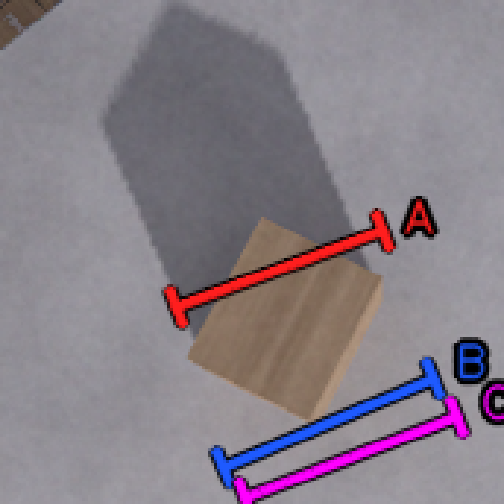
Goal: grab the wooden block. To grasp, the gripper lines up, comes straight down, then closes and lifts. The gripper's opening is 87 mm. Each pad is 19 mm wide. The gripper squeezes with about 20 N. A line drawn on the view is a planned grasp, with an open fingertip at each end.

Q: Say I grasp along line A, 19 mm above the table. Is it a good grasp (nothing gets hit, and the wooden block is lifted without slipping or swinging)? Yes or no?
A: No
